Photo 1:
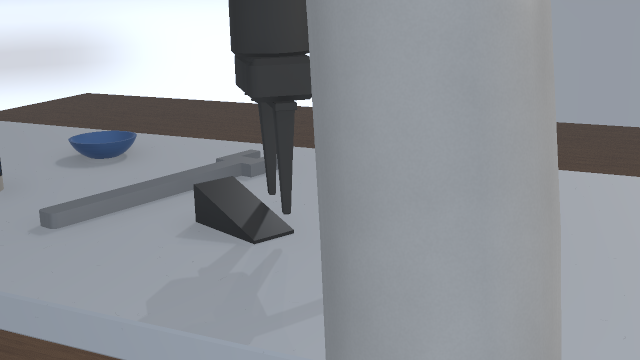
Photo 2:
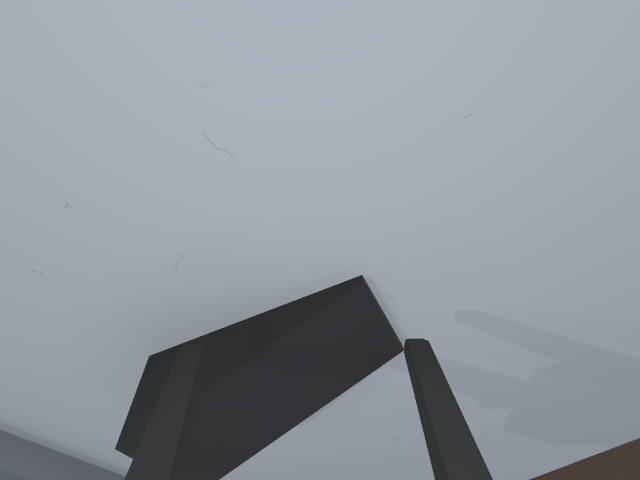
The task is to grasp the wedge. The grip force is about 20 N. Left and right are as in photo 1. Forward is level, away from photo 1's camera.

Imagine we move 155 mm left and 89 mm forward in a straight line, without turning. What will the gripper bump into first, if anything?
The wedge
